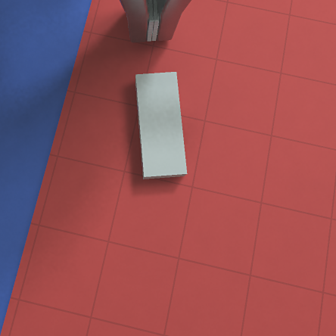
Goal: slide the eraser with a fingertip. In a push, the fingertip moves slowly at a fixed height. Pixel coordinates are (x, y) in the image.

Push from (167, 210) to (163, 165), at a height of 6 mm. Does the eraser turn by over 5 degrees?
No.
